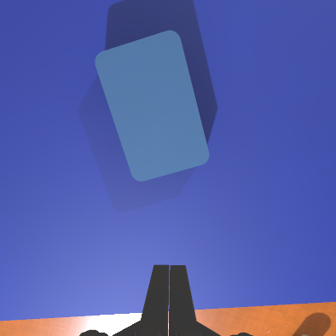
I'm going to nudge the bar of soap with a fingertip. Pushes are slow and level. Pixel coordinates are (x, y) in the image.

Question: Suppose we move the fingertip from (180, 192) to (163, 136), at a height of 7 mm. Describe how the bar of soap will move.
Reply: It slides along with almost no turn.

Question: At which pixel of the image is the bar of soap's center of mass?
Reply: (155, 110)

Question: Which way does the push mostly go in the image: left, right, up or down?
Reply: up
